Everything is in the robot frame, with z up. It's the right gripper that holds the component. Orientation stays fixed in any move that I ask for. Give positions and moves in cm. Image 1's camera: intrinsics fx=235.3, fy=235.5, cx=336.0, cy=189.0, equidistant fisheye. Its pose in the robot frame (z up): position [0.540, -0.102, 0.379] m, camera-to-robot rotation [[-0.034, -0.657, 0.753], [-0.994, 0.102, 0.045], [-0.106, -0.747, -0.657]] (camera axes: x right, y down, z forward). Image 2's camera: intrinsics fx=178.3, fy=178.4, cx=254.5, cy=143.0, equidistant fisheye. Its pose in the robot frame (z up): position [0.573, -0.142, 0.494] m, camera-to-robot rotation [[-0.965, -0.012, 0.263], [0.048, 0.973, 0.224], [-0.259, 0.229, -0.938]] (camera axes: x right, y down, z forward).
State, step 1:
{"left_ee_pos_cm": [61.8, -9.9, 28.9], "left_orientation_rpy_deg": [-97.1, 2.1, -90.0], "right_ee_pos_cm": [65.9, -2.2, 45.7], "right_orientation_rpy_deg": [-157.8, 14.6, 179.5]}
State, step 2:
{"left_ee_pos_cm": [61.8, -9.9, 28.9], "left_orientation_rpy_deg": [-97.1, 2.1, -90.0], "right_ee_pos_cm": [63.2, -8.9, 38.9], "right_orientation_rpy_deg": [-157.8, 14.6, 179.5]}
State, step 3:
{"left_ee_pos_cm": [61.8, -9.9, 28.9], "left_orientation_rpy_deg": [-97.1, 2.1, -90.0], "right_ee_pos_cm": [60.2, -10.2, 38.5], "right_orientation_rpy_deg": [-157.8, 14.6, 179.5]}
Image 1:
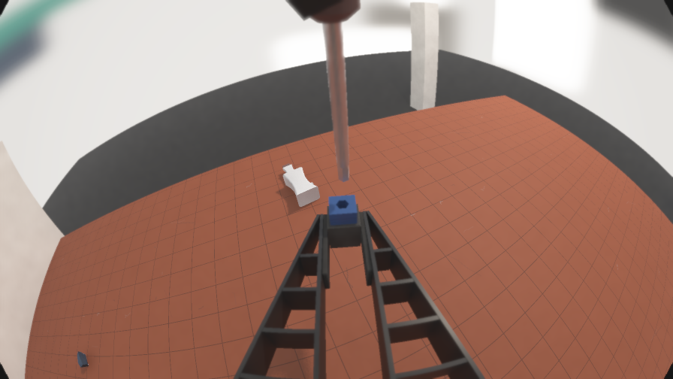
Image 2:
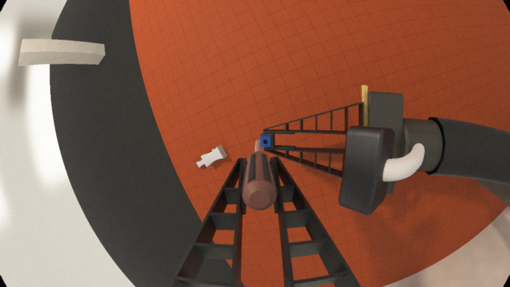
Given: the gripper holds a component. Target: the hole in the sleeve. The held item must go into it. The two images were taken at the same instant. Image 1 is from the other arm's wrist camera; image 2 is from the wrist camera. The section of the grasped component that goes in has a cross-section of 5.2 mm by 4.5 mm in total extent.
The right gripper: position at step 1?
[65.9, -2.2, 45.7]
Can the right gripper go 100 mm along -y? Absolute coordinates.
[60.2, -20.2, 38.5]
